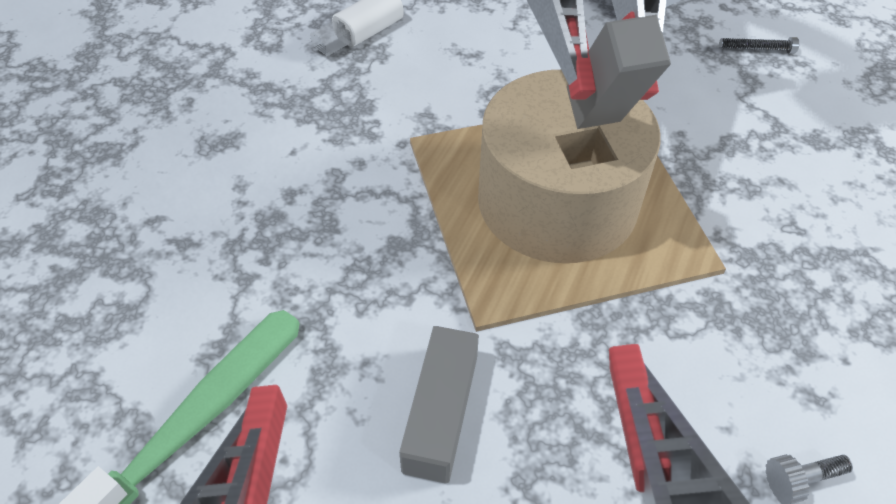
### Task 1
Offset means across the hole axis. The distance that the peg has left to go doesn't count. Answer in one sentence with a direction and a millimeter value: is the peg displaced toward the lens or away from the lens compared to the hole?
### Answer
It is displaced 6.9 mm away from the lens.

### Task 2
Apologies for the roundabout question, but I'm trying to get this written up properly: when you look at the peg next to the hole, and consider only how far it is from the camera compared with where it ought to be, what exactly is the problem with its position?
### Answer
It's too far from the camera

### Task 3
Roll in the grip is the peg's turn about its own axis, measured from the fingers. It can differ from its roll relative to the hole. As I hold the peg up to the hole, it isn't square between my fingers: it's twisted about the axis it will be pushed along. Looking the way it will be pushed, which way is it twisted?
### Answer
Counterclockwise

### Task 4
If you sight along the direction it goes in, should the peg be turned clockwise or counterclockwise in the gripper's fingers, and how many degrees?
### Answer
Clockwise, 4 degrees

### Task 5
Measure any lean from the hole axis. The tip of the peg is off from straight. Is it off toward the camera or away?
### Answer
away

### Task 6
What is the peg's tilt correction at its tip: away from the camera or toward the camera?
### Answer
The tip needs 24° toward the camera.

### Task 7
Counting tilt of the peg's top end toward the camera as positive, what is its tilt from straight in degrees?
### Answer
24°

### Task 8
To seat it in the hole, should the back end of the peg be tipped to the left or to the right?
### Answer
left

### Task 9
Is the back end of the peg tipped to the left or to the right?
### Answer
right

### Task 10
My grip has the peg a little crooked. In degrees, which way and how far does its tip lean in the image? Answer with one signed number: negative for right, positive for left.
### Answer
11°
